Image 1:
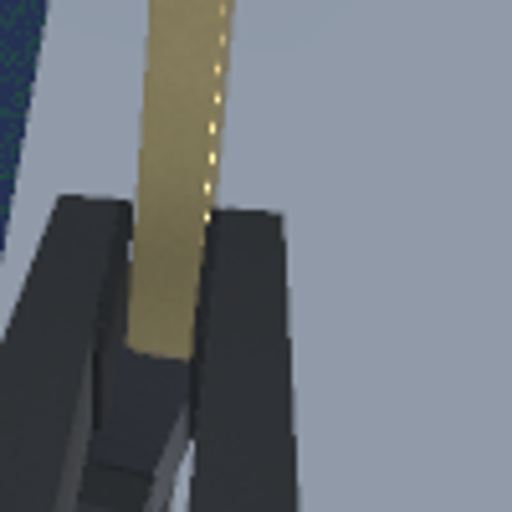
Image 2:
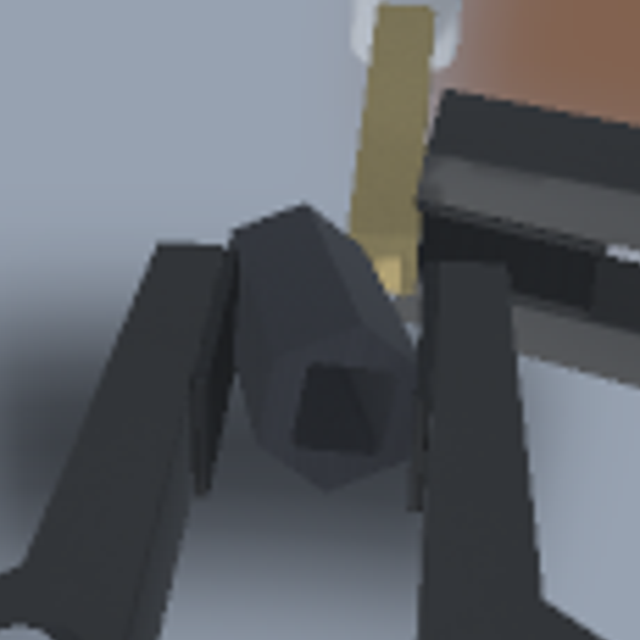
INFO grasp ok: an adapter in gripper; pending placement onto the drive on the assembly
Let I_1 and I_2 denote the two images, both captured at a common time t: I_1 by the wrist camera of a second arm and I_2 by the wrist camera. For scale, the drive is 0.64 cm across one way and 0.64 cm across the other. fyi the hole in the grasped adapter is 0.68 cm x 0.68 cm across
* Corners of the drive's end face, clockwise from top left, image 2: [351, 248], [411, 252], [407, 299], [349, 294]
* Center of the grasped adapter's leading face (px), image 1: [170, 323]
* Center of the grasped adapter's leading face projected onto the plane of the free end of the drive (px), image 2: [292, 258]
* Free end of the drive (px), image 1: [165, 346]
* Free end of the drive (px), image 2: [379, 273]
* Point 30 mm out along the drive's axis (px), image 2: [353, 526]
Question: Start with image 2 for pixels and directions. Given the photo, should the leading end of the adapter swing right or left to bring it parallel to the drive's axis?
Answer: Right
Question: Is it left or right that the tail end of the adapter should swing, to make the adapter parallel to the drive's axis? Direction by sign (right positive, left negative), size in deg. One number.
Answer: -13
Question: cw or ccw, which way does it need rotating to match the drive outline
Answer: ccw
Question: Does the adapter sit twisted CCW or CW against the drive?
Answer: It sits twisted 11° CW.
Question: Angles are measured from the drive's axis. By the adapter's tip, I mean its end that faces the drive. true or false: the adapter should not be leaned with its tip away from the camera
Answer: true
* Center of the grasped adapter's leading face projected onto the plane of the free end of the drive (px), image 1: [171, 304]
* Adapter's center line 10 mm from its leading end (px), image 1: [130, 414]
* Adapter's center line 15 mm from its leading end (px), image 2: [318, 344]
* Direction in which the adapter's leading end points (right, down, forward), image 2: [-0.23, -0.32, 0.92]
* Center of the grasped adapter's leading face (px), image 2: [289, 273]
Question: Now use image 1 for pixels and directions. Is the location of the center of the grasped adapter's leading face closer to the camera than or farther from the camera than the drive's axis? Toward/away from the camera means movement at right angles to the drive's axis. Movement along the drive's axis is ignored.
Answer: Farther
